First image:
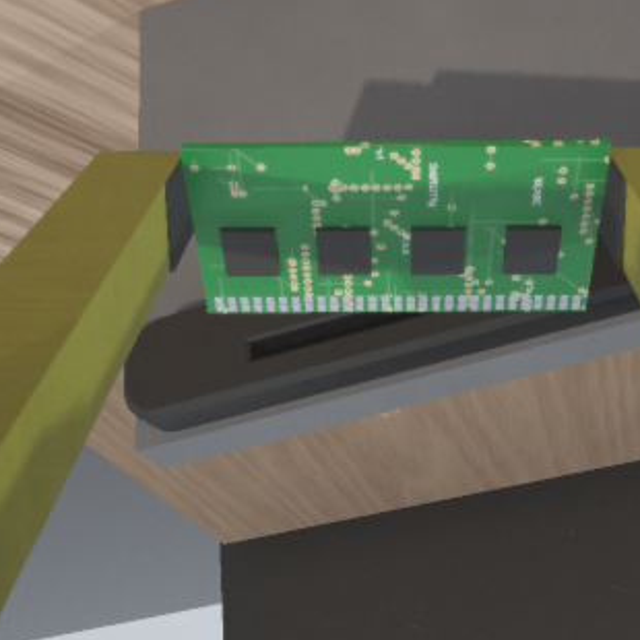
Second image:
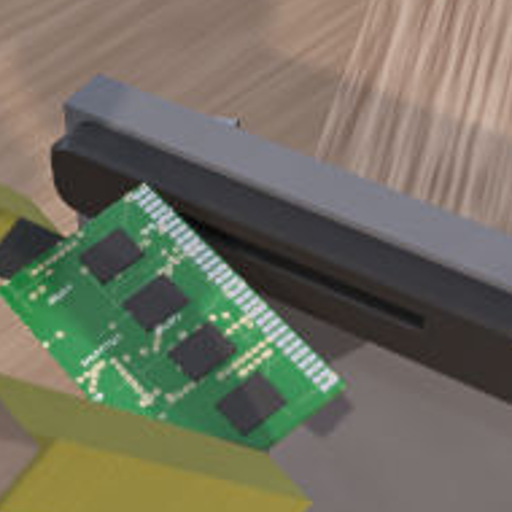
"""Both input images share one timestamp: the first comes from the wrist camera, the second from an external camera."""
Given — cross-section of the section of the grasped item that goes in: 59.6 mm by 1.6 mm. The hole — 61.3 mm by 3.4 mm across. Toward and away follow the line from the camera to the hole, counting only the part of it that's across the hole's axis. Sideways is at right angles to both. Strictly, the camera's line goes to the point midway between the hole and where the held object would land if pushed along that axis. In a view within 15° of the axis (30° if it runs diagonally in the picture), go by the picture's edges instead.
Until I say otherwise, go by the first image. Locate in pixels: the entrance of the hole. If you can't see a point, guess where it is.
[413, 305]

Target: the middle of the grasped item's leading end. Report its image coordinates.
[396, 308]

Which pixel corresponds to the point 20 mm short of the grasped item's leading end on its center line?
[396, 220]

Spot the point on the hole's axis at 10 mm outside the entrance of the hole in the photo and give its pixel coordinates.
[395, 282]

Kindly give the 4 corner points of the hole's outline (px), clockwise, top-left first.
[248, 340], [584, 248], [589, 267], [249, 359]

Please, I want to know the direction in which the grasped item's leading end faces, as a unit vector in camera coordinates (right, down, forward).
[0.00, 0.79, 0.61]

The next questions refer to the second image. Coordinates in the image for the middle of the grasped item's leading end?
[241, 279]

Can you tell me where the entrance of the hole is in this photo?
[280, 264]

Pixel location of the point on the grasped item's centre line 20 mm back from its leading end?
[154, 344]

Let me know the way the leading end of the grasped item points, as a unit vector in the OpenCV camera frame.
[0.77, -0.57, 0.27]

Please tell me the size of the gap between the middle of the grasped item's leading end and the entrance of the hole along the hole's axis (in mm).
12.8

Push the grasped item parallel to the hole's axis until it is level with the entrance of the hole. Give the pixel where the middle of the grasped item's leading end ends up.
[279, 240]

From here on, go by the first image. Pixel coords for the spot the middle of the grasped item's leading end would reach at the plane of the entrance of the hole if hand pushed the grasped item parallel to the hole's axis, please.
[420, 336]

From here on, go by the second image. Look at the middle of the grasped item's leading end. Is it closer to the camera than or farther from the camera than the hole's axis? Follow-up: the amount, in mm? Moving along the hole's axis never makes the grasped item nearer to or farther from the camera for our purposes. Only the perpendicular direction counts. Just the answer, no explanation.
4.8 mm closer

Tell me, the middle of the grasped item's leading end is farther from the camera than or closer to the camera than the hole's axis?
closer

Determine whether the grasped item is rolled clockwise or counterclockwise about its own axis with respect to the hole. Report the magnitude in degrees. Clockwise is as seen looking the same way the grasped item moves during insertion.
5.4° clockwise

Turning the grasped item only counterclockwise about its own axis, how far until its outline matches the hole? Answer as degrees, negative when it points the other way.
5.4

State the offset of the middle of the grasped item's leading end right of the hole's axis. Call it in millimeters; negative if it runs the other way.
-3.3

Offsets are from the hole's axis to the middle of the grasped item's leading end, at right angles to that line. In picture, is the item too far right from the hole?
No

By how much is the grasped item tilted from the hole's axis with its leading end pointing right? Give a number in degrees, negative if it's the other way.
8.8

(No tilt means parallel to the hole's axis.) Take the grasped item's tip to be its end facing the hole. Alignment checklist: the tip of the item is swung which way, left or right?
right

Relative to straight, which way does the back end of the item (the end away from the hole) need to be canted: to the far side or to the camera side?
Camera side
